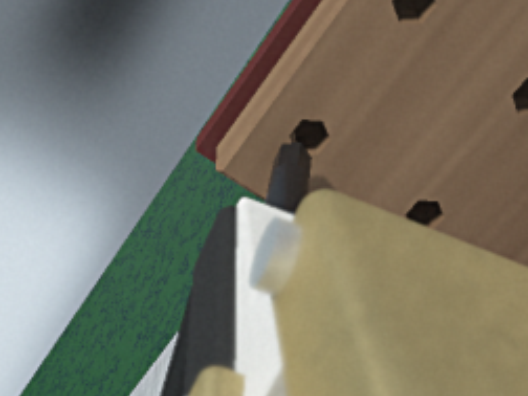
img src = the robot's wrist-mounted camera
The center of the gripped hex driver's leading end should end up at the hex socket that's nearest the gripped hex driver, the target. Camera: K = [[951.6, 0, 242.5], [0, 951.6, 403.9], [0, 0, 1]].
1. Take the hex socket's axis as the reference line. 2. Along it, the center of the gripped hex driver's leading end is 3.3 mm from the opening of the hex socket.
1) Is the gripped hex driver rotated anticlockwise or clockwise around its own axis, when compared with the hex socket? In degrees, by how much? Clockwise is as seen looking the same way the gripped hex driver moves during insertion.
anticlockwise, 12°

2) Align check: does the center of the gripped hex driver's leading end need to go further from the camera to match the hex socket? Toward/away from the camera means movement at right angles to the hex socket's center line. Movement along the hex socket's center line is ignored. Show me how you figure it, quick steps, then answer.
Leading end at (292,158), hex socket at (309,137)
Gap along the axis ≈ 3.3 mm
Pushed straight in, it lands at (292,149)
Its miss has a component of 9.4 px further from the camera
Scale that way ≈ 5.68 px/mm
Offset = 9.4 / 5.68 = 1.7 mm
So: no

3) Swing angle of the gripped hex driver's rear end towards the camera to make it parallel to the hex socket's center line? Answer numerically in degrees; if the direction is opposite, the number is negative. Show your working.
Leading end at (292,158)
10 mm back along its center line: (289,182)
If it were straight, that would be at (295,185)
The difference has a component of 3.6 px nearer to the camera
At about 5.89 px/mm, that's 3.6 / 5.89 = 0.6 mm
Its rear end leans asin(0.6 / 10) = 3° that way, so its leading end points further from the camera
So: -3

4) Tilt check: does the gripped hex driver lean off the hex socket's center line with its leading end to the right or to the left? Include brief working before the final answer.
Leading end at (292,158)
10 mm back along its center line: (289,182)
If it were straight, that would be at (295,185)
The difference has a component of 5.9 px to the left
At about 6.42 px/mm, that's 5.9 / 6.42 = 0.9 mm
Its rear end leans asin(0.9 / 10) = 5° that way, so its leading end points to the right
So: right

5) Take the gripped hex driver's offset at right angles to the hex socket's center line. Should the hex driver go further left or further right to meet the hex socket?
right

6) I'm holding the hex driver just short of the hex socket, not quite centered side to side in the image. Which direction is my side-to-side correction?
Rightward.
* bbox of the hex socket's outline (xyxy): [290, 119, 329, 155]
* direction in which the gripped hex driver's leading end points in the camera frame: [0.10, -0.59, 0.80]
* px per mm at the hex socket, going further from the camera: 5.7
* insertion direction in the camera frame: [0.00, -0.63, 0.78]
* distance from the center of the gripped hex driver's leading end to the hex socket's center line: 3.6 mm
